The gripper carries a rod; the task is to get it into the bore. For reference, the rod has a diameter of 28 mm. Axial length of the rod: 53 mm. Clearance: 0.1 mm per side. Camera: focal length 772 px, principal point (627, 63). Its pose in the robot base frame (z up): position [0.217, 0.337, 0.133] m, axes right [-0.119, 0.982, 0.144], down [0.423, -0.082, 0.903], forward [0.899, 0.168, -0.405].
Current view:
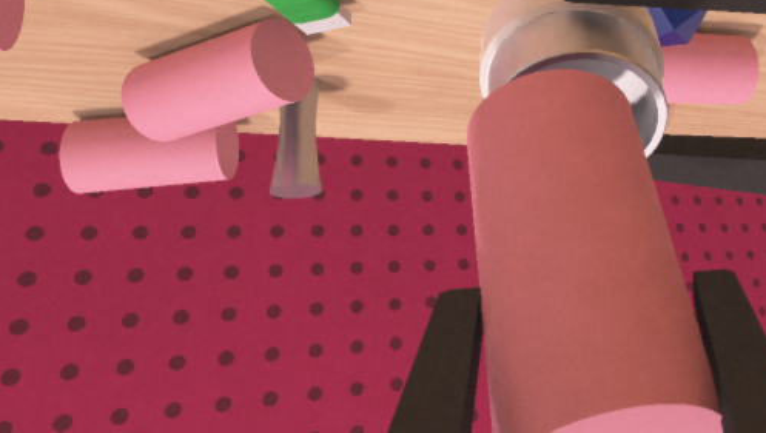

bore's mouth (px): (579, 124)
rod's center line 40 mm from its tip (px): (594, 353)
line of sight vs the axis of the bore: 41°
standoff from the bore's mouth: 4.3 mm
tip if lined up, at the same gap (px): (581, 140)
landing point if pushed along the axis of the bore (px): (549, 113)
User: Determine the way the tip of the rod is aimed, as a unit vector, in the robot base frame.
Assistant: [0.38, -0.04, -0.92]
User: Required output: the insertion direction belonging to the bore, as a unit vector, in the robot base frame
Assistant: [0.48, 0.05, -0.88]
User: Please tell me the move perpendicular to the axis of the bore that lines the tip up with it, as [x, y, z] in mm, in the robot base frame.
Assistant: [2.3, 5.0, 1.5]
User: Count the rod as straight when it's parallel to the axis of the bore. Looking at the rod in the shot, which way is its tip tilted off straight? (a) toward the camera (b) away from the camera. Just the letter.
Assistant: a
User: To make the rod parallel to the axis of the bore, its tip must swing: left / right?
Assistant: right
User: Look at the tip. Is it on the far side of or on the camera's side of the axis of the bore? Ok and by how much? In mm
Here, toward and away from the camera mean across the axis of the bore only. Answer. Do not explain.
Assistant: camera's side, 3.1 mm
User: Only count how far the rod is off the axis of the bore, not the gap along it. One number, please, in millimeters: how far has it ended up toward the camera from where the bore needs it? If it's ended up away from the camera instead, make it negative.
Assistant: +3.1 mm
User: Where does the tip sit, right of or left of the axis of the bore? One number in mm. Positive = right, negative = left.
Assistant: -4.8
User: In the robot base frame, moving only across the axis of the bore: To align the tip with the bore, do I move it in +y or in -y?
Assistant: +y
